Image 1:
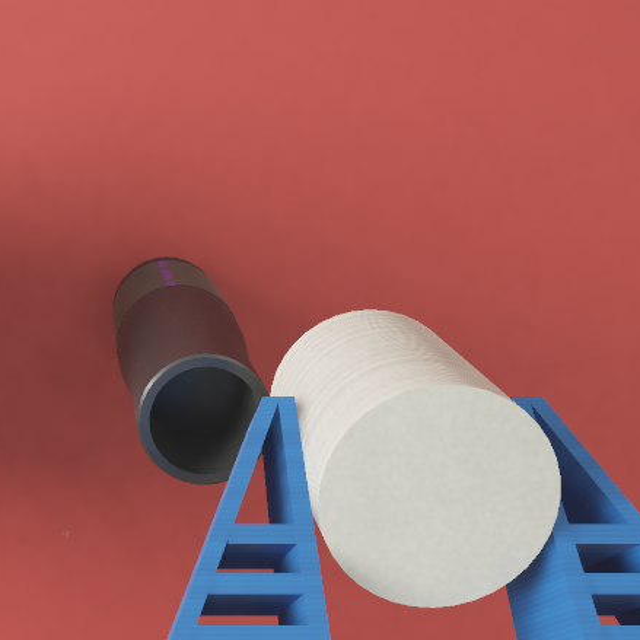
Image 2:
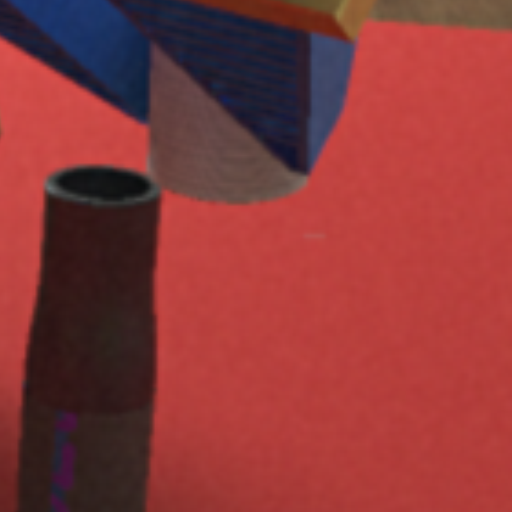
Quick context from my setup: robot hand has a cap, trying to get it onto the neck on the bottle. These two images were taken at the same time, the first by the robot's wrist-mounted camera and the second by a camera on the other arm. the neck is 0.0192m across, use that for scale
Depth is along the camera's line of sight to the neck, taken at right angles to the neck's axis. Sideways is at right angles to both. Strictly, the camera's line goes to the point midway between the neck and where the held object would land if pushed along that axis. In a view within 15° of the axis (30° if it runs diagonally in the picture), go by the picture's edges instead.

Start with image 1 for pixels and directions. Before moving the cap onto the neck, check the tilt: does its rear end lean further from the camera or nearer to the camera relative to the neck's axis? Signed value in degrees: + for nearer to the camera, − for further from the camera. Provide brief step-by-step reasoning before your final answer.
Leading end at [364, 400]
20 mm back along its center line: [420, 473]
If it were straight, that would be at [420, 463]
The difference has a component of 8.9 px further from the camera
At about 8.54 px/mm, that's 8.9 / 8.54 = 1.0 mm
Its rear end leans asin(1.0 / 20) = 3° that way, so its leading end points nearer to the camera
=> -3

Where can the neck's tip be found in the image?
[205, 420]

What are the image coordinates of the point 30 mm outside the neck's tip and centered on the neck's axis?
[242, 524]

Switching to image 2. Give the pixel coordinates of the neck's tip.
[103, 183]

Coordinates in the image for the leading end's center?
[227, 172]

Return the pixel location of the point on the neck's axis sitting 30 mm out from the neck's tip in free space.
[116, 3]

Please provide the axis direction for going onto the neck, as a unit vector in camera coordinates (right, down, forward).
[-0.05, 0.92, 0.39]

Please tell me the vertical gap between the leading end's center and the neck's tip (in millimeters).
6.2

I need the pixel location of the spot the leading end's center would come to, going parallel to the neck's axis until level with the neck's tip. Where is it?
[223, 209]

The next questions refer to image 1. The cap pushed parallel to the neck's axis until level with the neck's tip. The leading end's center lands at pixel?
[351, 385]

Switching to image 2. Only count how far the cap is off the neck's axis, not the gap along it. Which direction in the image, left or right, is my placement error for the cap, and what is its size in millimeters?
Right, 19.4 mm

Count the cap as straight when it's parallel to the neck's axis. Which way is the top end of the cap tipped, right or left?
It's tipped left.
